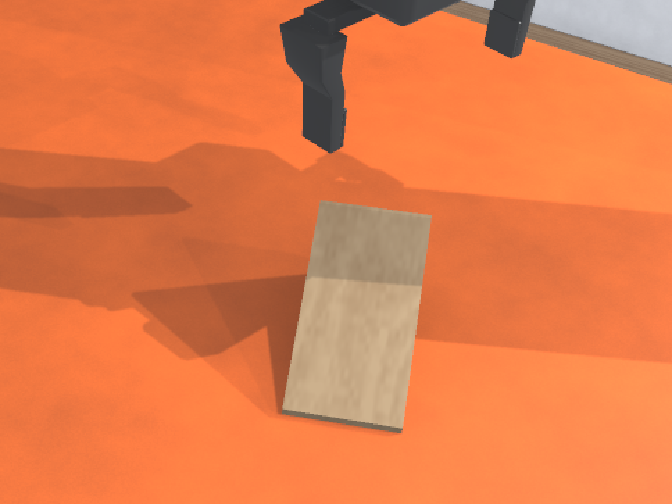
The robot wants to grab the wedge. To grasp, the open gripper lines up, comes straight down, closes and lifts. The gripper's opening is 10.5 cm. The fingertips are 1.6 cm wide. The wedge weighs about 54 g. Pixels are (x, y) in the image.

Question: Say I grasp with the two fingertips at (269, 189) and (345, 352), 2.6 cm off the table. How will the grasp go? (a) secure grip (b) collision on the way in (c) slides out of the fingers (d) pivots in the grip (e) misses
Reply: c
